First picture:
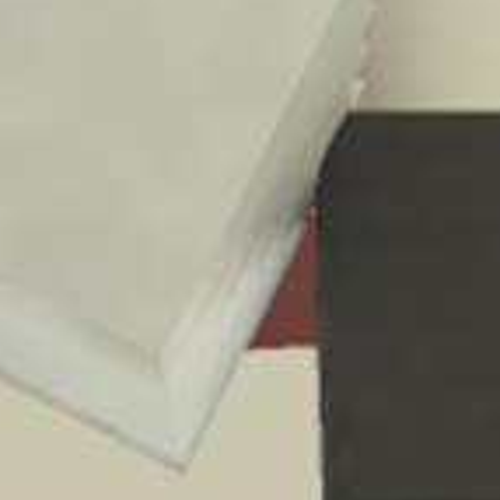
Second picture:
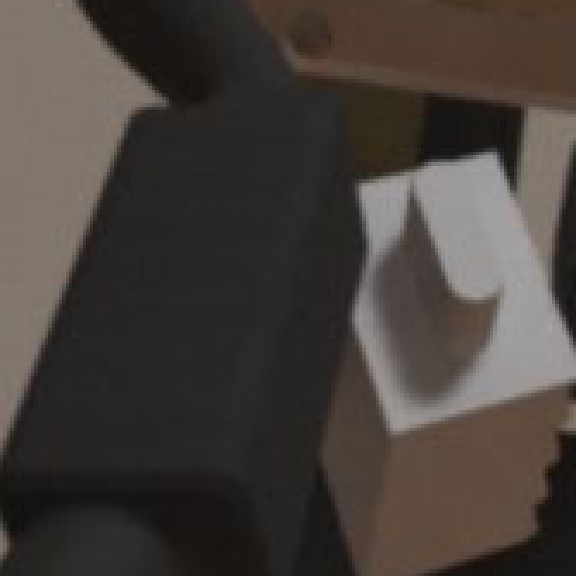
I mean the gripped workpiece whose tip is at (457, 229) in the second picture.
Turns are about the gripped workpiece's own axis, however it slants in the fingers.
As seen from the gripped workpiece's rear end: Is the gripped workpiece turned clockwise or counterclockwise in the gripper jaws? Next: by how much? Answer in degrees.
Clockwise, 26°

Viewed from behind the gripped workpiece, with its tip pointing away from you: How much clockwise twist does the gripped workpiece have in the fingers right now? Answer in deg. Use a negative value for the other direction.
+26
